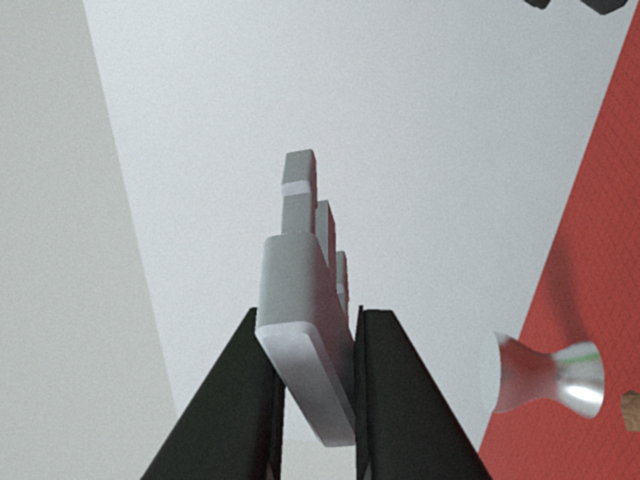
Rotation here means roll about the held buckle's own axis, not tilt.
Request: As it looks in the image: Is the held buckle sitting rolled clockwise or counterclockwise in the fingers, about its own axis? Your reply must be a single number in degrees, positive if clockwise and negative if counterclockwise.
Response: -14
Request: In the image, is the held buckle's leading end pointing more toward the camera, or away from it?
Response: away
